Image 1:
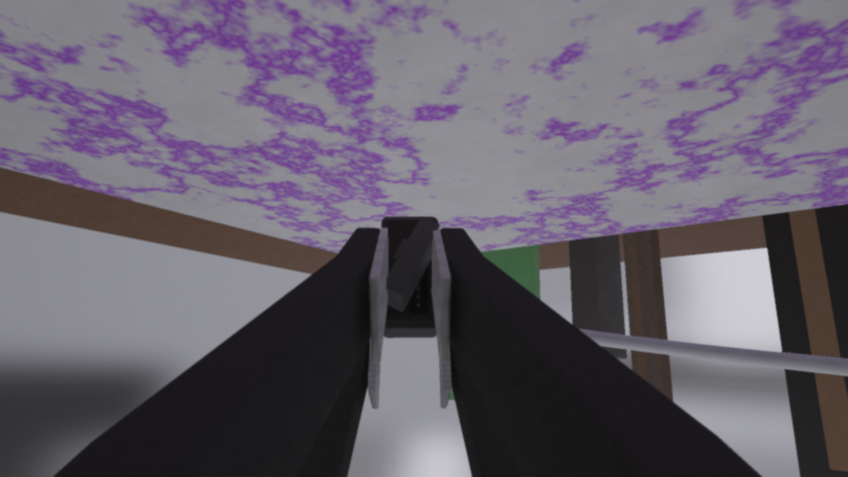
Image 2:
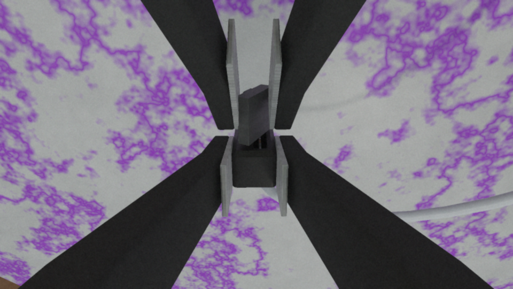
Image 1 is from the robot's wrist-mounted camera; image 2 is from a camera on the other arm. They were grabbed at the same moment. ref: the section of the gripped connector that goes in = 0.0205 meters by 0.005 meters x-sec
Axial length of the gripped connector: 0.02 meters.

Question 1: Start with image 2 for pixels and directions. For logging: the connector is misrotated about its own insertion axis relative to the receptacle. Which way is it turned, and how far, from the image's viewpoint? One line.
clockwise 27.1 degrees

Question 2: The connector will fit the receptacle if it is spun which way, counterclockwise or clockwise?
counterclockwise

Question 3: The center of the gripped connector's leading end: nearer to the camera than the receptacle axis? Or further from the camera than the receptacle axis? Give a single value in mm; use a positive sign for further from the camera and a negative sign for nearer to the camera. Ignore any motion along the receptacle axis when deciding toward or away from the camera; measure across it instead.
0

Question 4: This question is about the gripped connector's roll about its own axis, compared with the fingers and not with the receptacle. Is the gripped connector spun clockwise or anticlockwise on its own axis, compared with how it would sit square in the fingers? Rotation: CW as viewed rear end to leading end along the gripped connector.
clockwise

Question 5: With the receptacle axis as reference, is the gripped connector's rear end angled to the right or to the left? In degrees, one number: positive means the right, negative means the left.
+0.3
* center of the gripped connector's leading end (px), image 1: [411, 278]
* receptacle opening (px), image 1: [418, 279]
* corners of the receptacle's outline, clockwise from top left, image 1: [409, 246], [427, 246], [428, 313], [409, 313]
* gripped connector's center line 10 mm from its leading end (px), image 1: [411, 267]
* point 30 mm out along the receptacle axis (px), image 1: [420, 240]
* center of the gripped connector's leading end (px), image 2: [255, 136]
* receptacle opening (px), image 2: [260, 137]
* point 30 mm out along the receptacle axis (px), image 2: [260, 66]
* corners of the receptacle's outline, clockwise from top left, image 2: [253, 128], [265, 128], [267, 148], [253, 148]
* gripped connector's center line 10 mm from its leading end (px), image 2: [255, 113]
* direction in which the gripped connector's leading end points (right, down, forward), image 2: [0.00, 0.91, 0.42]
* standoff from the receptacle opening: 1 mm
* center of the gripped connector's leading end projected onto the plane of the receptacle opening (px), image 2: [255, 137]
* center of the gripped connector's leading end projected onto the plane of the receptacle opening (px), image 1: [411, 279]
